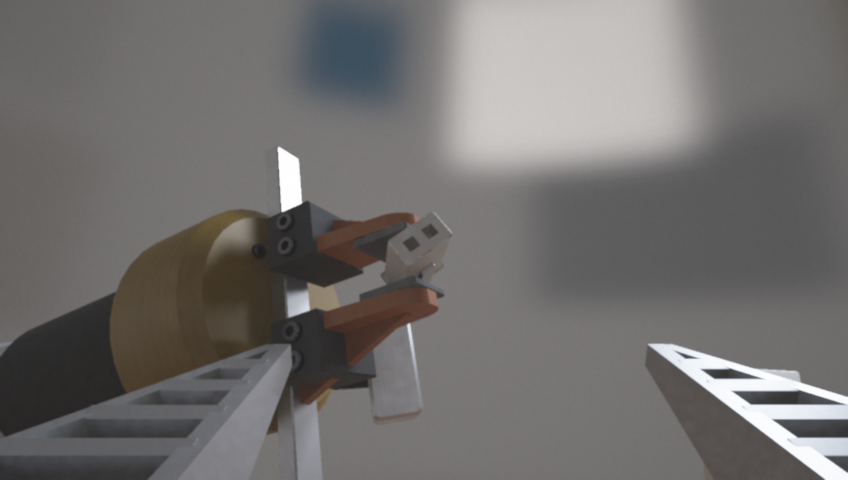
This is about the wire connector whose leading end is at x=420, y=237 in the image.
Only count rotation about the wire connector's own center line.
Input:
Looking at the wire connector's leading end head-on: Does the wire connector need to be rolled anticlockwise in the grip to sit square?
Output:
No
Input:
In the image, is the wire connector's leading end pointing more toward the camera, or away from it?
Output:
Toward
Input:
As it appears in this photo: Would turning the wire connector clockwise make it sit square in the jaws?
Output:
Yes
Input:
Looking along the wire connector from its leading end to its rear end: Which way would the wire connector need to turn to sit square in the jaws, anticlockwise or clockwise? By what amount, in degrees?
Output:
29.4° clockwise
